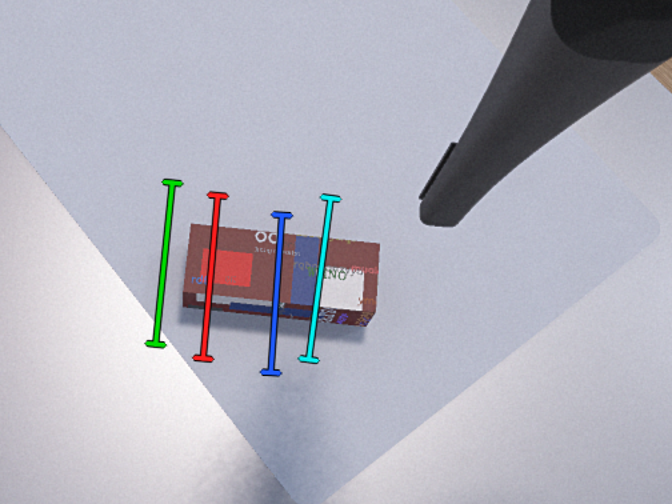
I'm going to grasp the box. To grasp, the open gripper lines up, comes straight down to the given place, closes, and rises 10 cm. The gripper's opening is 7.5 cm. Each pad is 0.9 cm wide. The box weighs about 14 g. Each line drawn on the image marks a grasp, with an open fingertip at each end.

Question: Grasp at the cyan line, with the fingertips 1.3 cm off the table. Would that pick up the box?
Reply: Yes.
